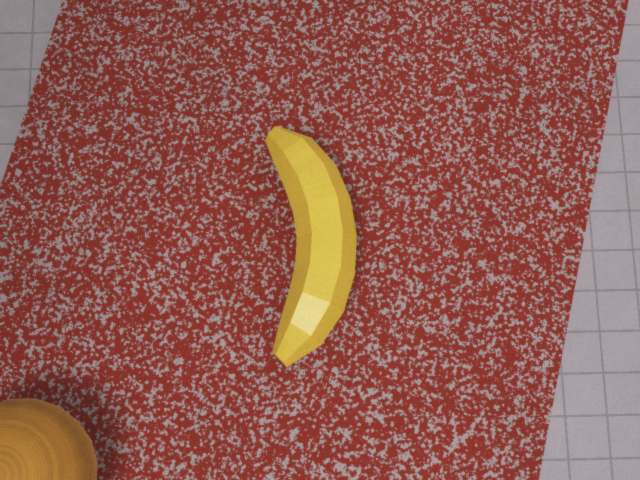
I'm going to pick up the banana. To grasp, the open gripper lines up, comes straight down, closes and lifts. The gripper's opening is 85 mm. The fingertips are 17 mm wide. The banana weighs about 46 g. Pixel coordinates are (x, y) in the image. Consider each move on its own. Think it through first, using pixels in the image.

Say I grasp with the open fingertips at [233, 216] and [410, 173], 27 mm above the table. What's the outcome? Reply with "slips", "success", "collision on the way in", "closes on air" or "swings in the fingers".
Way in: clear.
Between the pads: nothing. They close 3 mm short of it.
Answer: closes on air

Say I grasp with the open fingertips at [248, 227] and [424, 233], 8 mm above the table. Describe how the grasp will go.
Way in: clear.
The fingers overlap it by 17 mm from their tips.
Width at the pads: 29 mm
Once gripped, the pads press on it head-on.
Weight: about 46 g
Center of mass: [314, 238], 5 mm horizontally from the middle of where it's gripped
The pads can hold that.
Answer: It's held firmly, and lifts cleanly.

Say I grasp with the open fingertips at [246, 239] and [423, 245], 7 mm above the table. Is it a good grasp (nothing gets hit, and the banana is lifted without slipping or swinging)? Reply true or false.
Way in: clear.
The fingers overlap it by 18 mm from their tips.
Width at the pads: 29 mm
Once gripped, the pads press on it head-on.
Weight: about 46 g
Center of mass: [314, 238], 5 mm horizontally from the middle of where it's gripped
The pads can hold that.
Answer: true

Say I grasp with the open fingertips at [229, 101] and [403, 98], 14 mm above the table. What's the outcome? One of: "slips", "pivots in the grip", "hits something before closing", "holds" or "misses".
Way in: clear.
Between the pads: nothing. They close 8 mm to the side of it.
Answer: misses

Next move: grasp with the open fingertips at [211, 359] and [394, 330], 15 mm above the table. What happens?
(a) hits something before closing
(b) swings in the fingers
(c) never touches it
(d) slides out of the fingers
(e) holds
Way in: clear.
The fingers overlap it by 6 mm from their tips.
They meet a corner or a slope.
That's too steep for friction to hold.
Answer: d
